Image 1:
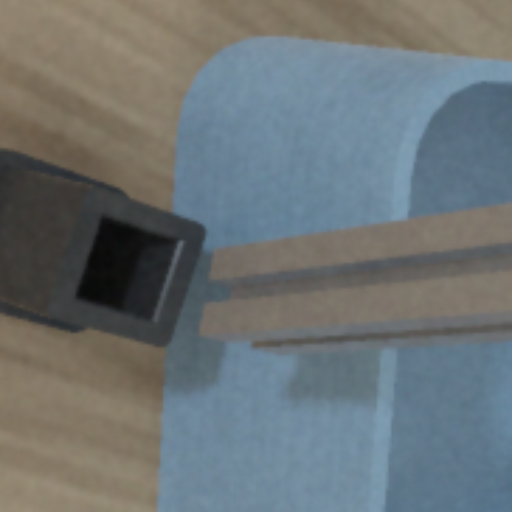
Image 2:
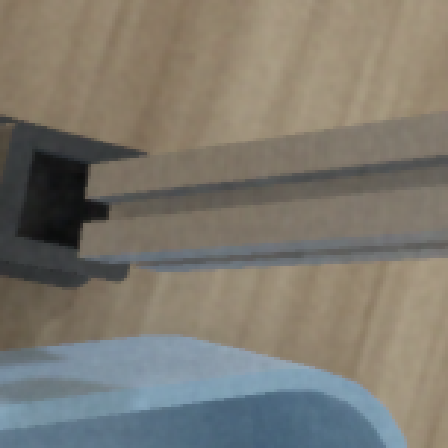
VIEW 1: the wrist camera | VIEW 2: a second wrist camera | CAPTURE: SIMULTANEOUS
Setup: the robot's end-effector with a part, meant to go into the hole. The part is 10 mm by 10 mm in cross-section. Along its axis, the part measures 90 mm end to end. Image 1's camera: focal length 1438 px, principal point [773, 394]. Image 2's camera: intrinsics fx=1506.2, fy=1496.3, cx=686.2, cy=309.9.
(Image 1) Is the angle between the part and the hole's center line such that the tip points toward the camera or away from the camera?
Away
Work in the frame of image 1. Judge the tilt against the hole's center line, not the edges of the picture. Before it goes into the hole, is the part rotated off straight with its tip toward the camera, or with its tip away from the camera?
It's rotated with its tip away from the camera.
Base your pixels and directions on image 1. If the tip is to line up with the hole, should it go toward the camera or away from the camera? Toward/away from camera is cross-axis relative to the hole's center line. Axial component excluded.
Toward
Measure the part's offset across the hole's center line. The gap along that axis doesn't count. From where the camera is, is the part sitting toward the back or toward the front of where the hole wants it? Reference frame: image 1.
back
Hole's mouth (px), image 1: [129, 269]
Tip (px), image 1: [247, 302]
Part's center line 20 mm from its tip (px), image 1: [348, 292]
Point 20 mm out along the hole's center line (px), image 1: [224, 297]
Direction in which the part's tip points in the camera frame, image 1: [-0.76, 0.01, 0.65]
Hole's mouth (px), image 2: [71, 203]
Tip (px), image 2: [128, 219]
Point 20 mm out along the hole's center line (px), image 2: [122, 206]
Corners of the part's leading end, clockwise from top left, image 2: [90, 164], [175, 184], [164, 273], [78, 257]
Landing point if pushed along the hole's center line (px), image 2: [70, 215]
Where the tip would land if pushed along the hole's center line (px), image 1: [140, 271]
